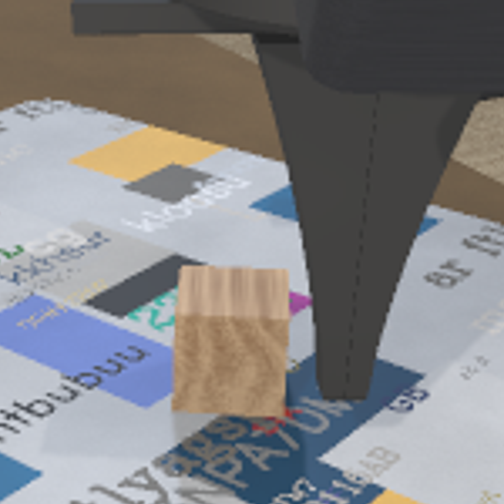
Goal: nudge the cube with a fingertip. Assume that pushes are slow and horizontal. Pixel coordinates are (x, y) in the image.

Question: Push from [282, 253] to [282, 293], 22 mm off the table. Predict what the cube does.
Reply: It slides, and turns clockwise by about 15° (seen from above).
